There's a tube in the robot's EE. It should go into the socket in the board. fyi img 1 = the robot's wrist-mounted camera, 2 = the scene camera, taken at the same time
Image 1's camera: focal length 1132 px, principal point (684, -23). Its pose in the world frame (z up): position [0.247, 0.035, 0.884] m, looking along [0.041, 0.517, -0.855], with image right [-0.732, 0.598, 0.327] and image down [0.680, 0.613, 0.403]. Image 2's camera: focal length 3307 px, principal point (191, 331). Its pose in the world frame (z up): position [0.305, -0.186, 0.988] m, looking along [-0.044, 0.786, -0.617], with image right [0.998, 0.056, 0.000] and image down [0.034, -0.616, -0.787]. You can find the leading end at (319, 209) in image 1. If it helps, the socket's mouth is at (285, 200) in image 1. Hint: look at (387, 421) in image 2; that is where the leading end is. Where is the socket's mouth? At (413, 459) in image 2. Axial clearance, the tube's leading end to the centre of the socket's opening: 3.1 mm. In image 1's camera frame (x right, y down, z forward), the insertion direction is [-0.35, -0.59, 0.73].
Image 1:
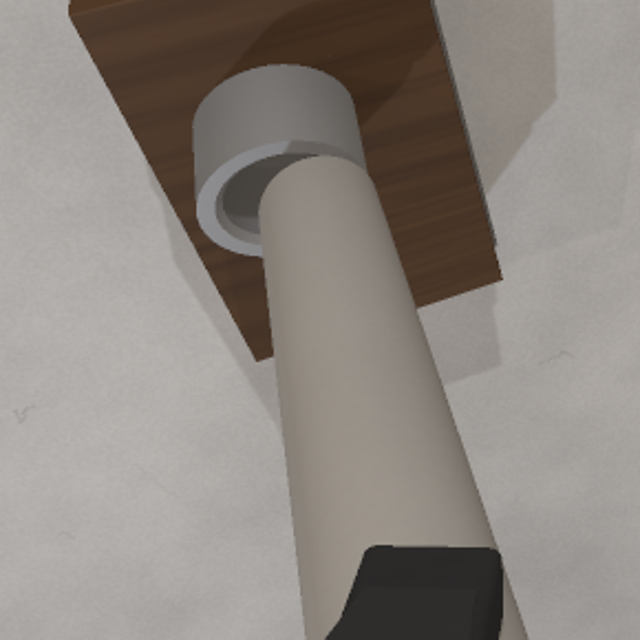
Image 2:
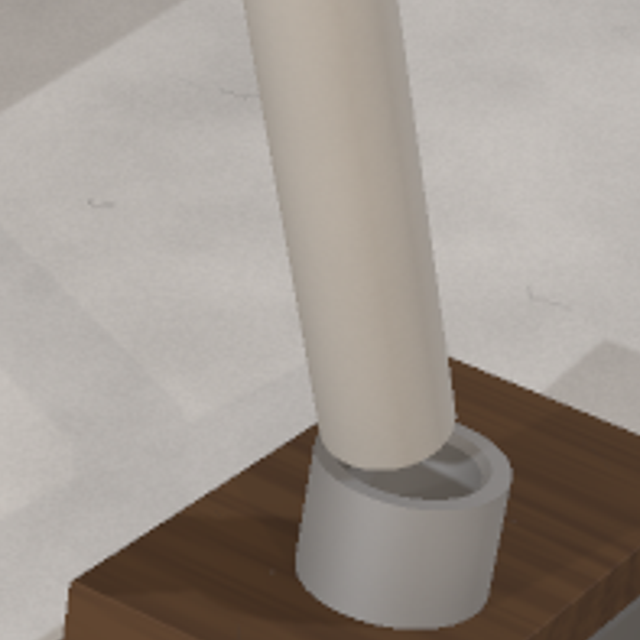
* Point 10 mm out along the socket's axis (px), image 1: (292, 256)
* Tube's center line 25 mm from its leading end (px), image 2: (361, 257)
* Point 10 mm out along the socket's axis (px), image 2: (427, 382)
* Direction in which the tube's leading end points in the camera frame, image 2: [0.15, 0.73, 0.66]
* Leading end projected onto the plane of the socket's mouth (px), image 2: (383, 444)
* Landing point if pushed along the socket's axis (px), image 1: (316, 192)
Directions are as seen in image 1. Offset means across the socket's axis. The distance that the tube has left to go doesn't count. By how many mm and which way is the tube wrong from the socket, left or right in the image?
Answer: 4.2 mm right
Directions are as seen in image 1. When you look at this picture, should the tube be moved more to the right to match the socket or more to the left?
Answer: left
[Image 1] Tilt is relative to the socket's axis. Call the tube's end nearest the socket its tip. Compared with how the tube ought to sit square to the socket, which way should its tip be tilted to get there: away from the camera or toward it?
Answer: Toward it
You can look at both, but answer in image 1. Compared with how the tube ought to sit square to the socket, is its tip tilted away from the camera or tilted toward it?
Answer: Away from the camera
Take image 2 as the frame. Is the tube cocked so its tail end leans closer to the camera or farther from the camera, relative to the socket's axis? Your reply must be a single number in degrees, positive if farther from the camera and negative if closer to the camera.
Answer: -17
